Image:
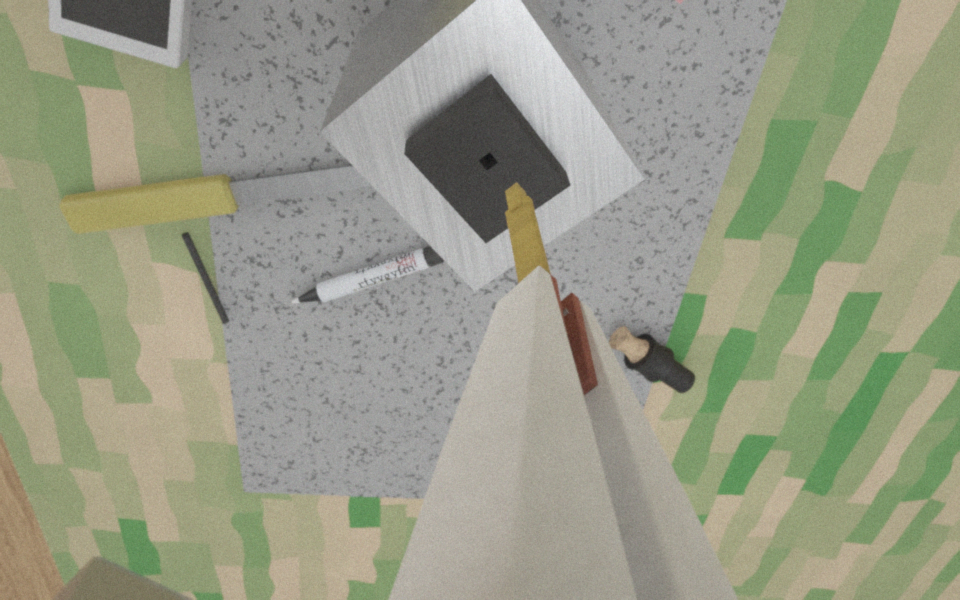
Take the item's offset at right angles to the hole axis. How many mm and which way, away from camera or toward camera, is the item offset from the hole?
3 mm toward the camera.
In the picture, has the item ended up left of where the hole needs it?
No
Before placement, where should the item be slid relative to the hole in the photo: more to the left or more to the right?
It should be slid more to the left.
